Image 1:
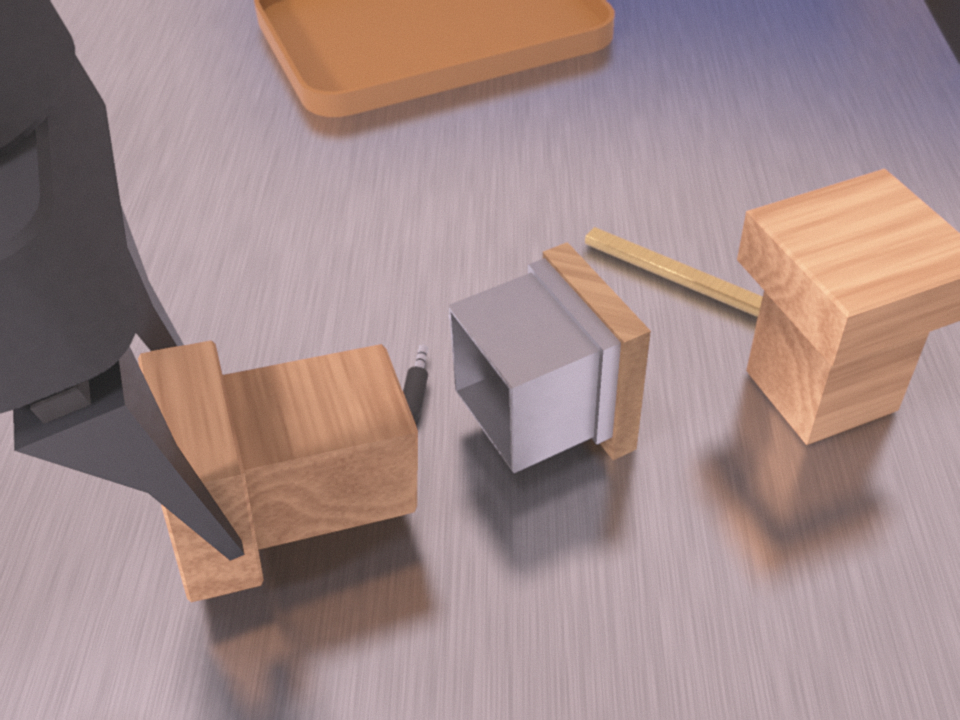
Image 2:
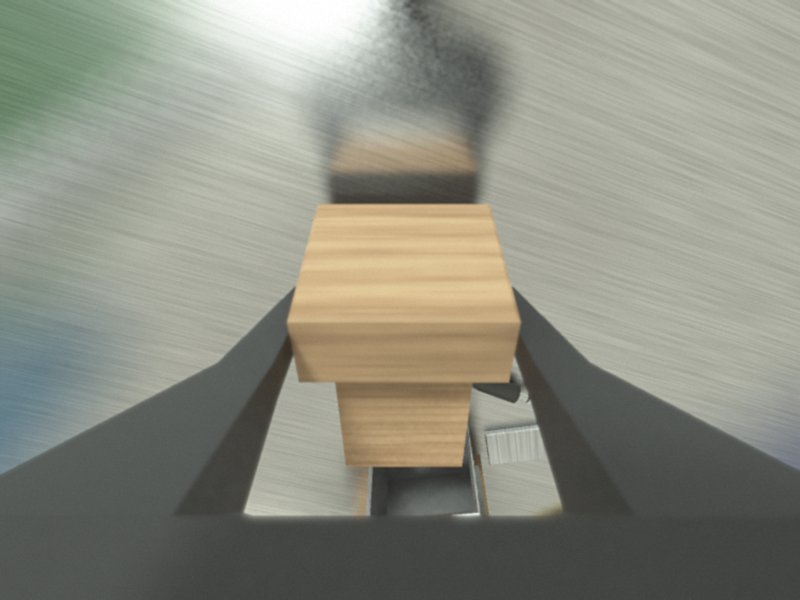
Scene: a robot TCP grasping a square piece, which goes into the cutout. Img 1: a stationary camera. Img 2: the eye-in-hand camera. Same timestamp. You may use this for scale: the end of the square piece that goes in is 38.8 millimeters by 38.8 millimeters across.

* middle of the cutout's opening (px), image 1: (480, 389)
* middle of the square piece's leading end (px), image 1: (401, 427)
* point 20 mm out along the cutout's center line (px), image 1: (426, 413)
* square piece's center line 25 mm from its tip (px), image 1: (324, 444)
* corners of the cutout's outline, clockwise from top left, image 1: (450, 311), (509, 388), (511, 467), (456, 390)
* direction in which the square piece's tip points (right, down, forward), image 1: [0.95, -0.19, 0.26]
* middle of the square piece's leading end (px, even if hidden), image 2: (403, 421)
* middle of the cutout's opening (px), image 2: (420, 470)
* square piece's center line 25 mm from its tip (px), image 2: (403, 375)
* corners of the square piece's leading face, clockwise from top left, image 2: (357, 383), (450, 383), (457, 465), (350, 465)
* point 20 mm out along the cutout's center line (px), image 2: (412, 437)
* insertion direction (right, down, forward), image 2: [0.17, 0.81, 0.56]
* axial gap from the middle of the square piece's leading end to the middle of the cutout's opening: 29 mm
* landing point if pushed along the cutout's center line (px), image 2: (416, 471)
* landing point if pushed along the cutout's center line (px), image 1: (483, 392)
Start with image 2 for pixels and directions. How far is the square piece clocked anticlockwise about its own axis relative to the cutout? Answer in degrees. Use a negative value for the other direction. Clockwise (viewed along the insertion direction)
0
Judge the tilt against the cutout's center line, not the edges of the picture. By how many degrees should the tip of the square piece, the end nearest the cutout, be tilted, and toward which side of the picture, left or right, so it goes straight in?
9° to the right
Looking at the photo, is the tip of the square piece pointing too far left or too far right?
It's pointing too far left.
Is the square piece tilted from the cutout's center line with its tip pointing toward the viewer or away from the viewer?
away
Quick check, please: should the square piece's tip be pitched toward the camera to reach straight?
Yes
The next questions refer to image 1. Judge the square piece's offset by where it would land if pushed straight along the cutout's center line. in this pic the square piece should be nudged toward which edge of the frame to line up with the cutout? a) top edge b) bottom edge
a
